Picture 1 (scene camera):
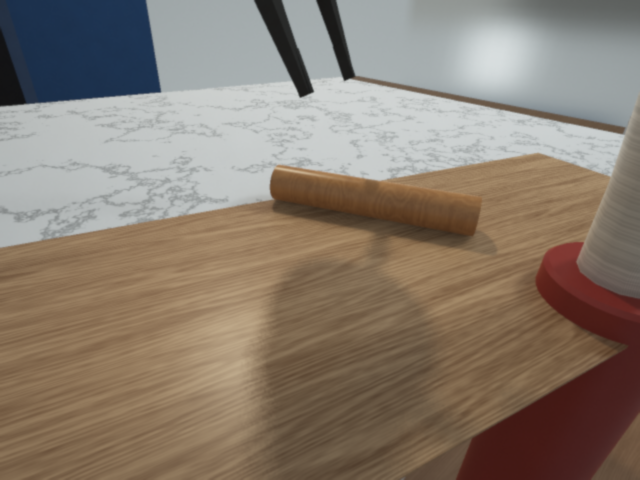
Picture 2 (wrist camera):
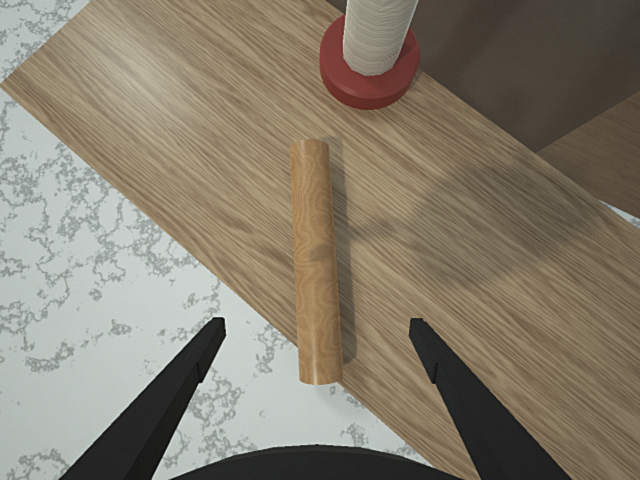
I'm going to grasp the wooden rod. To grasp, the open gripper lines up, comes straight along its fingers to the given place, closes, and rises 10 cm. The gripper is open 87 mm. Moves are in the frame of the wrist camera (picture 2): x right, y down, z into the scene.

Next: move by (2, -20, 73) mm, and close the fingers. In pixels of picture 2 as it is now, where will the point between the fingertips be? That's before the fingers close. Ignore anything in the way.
(321, 269)

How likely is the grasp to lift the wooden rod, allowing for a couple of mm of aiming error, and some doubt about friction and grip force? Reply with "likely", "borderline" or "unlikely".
unlikely
